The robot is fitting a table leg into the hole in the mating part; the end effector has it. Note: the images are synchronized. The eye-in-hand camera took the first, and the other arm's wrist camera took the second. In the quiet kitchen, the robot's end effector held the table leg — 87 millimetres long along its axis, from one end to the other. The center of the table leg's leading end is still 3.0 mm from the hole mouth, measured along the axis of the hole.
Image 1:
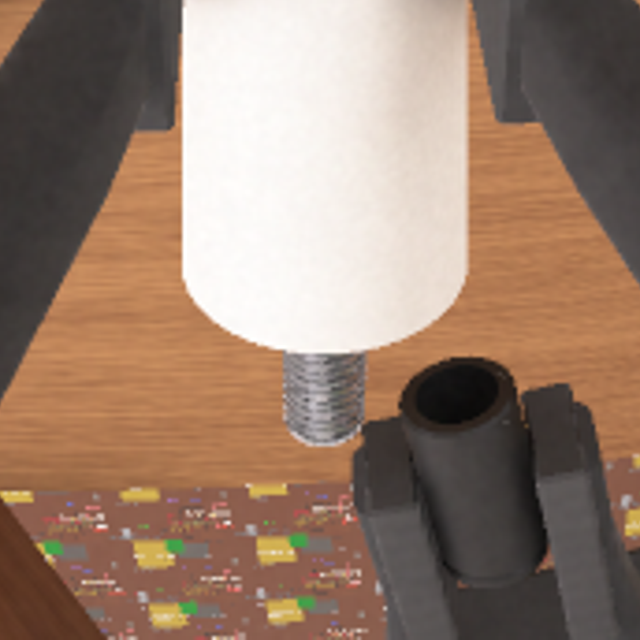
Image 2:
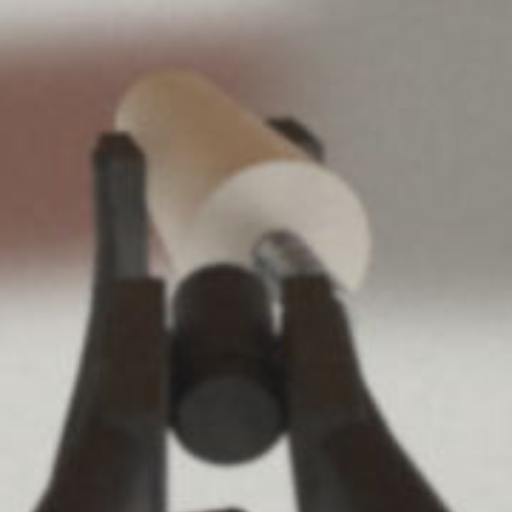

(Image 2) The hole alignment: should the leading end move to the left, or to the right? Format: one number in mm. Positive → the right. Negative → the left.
-12.2

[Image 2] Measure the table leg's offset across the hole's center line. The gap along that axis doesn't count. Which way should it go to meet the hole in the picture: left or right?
Left

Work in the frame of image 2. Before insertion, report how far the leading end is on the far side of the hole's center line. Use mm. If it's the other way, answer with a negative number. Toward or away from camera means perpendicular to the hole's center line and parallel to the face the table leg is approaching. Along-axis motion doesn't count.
5.2

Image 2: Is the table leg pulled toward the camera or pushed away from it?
pushed

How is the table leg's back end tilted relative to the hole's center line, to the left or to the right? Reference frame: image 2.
left

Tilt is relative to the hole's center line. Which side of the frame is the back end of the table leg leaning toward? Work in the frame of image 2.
Left
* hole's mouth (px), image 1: (456, 394)
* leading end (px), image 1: (324, 420)
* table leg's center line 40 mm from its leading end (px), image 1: (324, 87)
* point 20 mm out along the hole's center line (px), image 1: (418, 244)
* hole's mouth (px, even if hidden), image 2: (221, 308)
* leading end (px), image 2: (330, 320)
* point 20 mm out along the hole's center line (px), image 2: (216, 240)
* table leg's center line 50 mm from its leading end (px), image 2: (222, 187)
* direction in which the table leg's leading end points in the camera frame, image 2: [0.21, 0.35, -0.91]
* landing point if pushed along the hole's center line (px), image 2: (332, 331)
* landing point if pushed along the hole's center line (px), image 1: (330, 440)

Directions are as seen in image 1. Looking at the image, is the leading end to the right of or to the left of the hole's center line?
left

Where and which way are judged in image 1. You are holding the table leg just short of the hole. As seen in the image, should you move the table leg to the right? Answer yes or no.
Yes
